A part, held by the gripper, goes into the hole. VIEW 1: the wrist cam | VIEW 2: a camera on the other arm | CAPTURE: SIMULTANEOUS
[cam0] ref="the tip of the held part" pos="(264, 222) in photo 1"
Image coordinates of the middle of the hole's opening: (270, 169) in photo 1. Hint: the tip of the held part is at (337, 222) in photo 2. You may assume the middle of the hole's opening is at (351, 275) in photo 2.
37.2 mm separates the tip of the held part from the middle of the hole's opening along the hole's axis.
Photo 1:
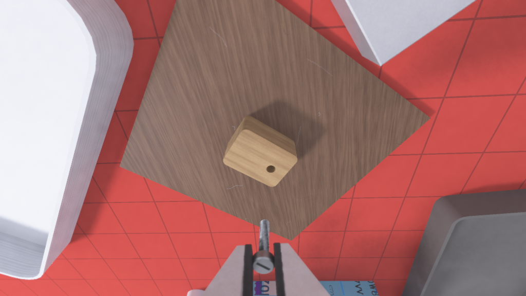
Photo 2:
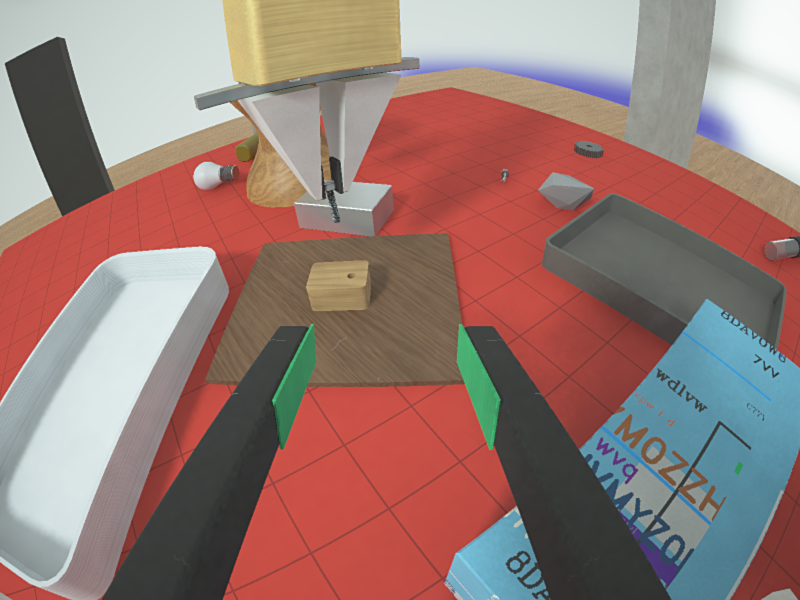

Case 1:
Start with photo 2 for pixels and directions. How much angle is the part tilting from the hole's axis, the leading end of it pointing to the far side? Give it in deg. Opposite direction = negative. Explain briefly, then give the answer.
If it were straight, the part would be seen about 60° from end-on
It's seen about 71° from end-on
Its rear end leans 71 - 60 = 11° to the far side, so its leading end points to the near side
Final answer: -11
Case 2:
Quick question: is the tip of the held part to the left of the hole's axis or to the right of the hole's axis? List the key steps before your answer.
Leading end at (337, 222), hole at (351, 275)
Gap along the axis ≈ 37.2 mm
Pushed straight in, it lands at (347, 277)
Its miss has a component of 4.5 px left
Scale that way ≈ 1.73 px/mm
Offset = 4.5 / 1.73 = 2.6 mm
Final answer: left
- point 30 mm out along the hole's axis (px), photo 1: (271, 210)
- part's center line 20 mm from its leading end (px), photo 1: (263, 261)
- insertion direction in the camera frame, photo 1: [0.03, -0.54, 0.84]
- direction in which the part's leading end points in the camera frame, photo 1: [0.04, -0.37, 0.93]
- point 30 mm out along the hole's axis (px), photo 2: (344, 231)
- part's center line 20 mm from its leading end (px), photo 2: (328, 186)
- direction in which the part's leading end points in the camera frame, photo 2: [0.18, 0.84, 0.52]
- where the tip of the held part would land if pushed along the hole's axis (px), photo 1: (265, 169)
